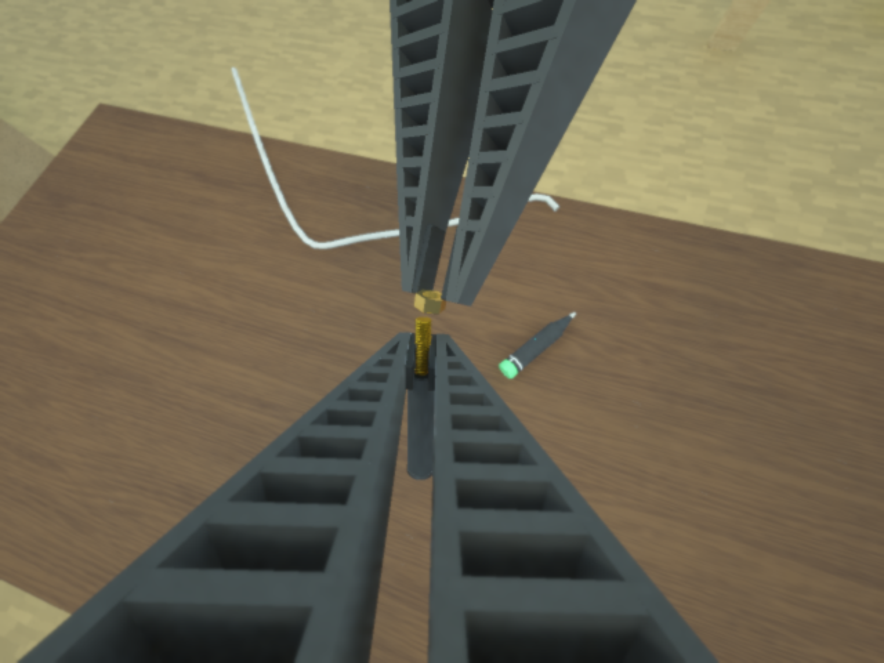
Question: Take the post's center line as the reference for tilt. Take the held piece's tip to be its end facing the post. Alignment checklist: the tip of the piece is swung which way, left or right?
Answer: left
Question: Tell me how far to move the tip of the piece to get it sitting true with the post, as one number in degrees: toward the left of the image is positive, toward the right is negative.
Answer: -7°
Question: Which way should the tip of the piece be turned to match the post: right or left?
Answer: Right
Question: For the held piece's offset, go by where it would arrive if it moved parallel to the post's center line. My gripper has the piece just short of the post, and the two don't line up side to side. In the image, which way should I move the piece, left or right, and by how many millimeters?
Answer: Left, 2 mm
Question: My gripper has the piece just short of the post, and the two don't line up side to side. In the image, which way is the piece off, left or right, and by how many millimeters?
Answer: Right, 2 mm
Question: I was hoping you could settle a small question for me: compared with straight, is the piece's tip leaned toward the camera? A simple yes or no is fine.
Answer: No
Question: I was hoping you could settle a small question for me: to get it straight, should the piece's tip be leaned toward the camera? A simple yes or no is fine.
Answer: Yes
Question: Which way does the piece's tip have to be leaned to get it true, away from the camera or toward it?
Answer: Toward
